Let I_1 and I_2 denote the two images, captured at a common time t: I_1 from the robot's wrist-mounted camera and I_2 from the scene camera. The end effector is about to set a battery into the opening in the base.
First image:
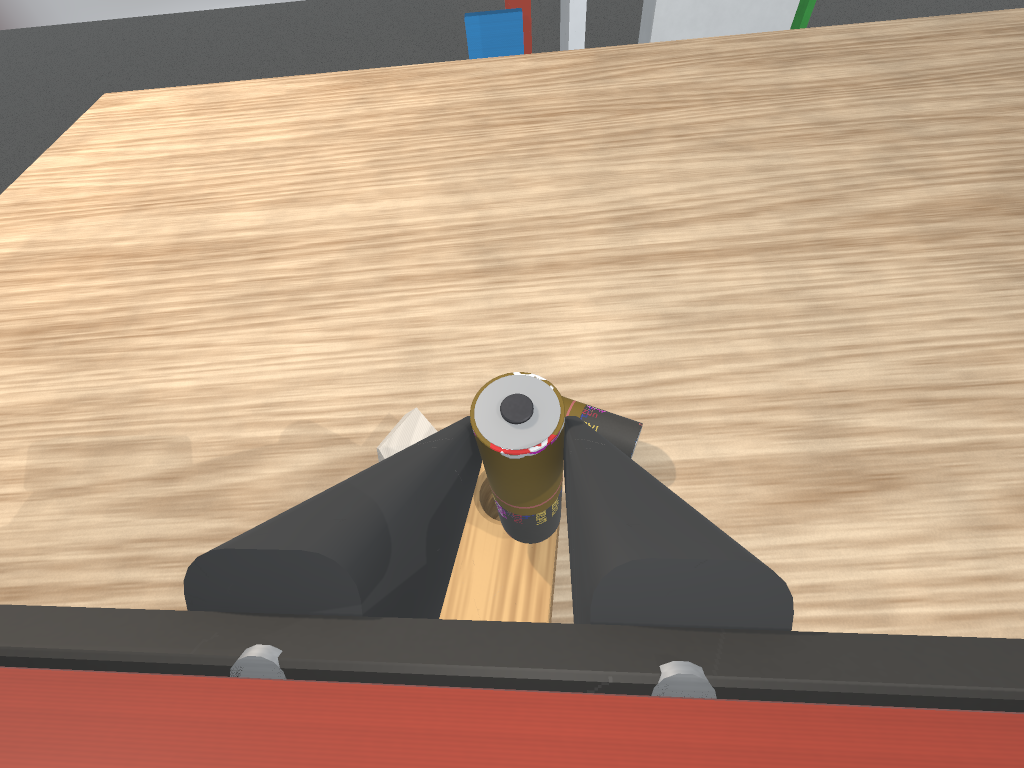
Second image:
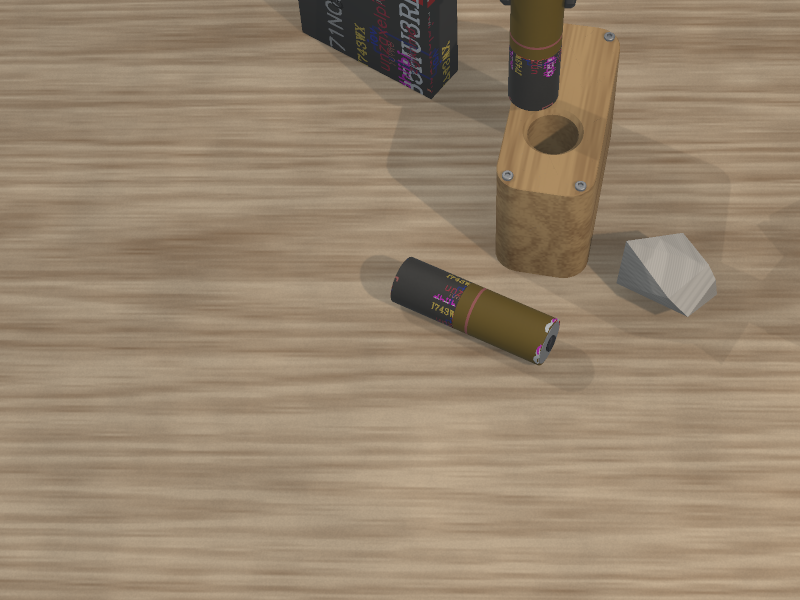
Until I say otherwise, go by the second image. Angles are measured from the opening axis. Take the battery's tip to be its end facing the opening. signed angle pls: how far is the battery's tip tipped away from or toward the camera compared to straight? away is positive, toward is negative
-2.0°
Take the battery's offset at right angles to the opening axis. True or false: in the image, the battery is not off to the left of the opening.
False
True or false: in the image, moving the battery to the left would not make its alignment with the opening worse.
False
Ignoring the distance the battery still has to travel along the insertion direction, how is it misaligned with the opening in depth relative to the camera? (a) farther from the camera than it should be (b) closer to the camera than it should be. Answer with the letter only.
a
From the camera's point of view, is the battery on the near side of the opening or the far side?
The far side.
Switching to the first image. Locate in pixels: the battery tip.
(530, 512)
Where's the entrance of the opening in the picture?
(506, 492)
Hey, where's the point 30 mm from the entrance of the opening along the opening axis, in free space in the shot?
(499, 455)
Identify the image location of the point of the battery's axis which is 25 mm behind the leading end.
(526, 486)
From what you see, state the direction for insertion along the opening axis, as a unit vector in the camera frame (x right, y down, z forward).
[0.07, 0.58, 0.81]
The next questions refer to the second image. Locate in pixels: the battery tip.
(533, 93)
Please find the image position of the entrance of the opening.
(553, 131)
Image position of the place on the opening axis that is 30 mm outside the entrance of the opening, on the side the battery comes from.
(556, 82)
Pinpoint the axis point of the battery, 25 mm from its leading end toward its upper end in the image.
(535, 50)
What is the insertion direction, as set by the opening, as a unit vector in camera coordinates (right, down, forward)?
[0.04, 0.56, 0.83]
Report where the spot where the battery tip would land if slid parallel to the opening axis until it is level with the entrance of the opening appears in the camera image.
(532, 108)
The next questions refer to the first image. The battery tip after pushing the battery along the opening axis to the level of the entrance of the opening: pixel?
(531, 522)
